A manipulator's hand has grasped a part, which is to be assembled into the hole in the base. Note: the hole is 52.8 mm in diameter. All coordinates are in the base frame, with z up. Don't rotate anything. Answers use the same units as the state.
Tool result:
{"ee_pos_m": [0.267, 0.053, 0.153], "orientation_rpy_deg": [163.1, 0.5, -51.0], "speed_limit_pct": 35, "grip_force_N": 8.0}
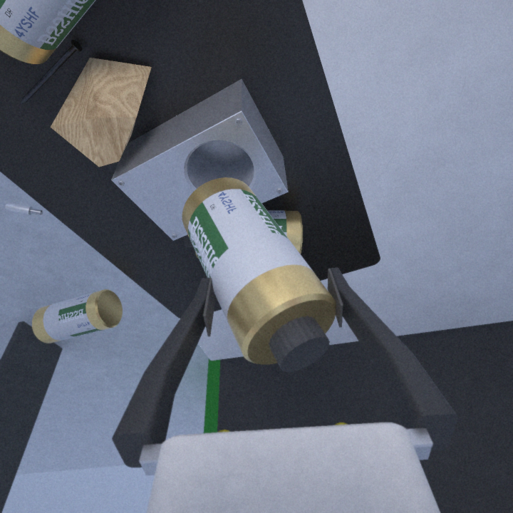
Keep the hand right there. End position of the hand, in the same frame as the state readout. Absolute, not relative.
[0.267, 0.053, 0.153]
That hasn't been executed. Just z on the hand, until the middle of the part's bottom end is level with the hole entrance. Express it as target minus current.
[0.000, 0.000, -0.051]
